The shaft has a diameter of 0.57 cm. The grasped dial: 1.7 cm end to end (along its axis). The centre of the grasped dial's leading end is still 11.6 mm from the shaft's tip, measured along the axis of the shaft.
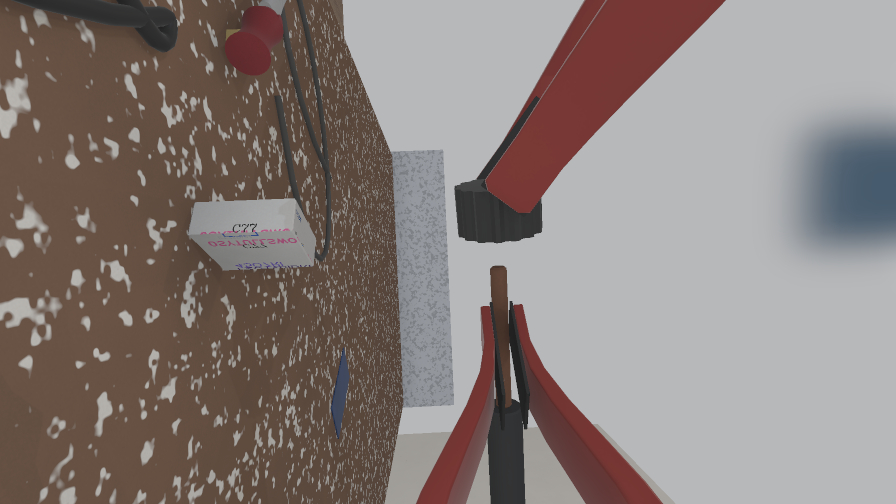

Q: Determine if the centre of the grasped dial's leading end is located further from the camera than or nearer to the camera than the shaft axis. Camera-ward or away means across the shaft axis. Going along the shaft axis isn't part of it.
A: Further
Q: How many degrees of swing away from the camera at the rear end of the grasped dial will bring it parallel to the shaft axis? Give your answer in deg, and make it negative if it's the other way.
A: 8
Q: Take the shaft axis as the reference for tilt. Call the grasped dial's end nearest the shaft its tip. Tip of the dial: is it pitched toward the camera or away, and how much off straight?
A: Away, 8°
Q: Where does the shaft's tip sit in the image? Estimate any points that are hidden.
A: (498, 266)
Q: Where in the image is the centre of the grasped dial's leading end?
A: (499, 231)
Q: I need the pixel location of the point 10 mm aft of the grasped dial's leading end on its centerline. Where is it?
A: (498, 202)
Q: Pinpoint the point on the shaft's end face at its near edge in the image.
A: (498, 267)
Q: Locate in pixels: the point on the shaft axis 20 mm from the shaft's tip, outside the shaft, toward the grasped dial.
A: (495, 208)
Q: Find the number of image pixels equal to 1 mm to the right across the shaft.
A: 2.9
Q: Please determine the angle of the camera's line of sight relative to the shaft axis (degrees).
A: 78 degrees
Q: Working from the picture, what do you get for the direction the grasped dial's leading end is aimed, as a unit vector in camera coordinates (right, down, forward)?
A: [0.10, 0.94, 0.32]
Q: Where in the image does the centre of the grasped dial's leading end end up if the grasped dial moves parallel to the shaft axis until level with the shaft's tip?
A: (501, 263)
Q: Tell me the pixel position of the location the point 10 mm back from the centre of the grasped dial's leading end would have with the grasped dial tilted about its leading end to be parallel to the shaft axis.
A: (498, 202)
